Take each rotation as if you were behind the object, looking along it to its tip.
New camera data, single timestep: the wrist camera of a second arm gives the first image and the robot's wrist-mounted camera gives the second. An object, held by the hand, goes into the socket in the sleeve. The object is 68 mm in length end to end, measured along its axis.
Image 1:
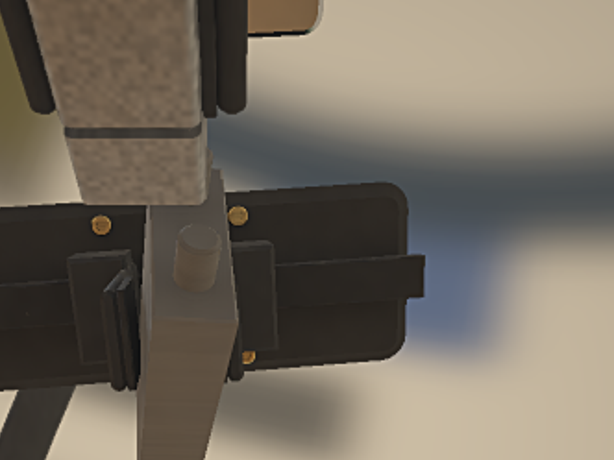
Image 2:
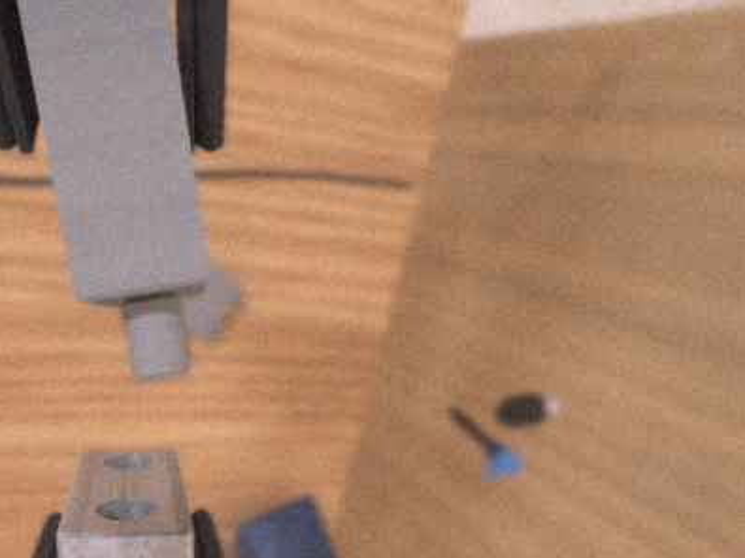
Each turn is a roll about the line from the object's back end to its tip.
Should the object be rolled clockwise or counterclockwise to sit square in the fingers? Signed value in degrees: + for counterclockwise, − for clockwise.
-1
